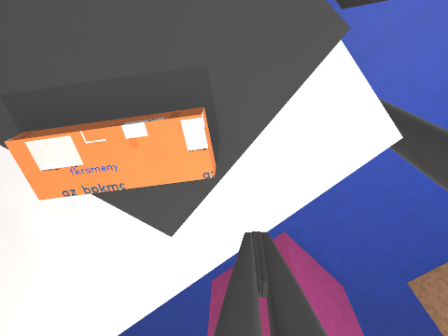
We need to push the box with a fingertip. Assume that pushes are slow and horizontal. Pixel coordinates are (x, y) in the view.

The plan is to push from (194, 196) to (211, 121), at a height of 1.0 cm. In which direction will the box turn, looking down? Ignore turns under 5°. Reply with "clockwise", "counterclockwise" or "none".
counterclockwise
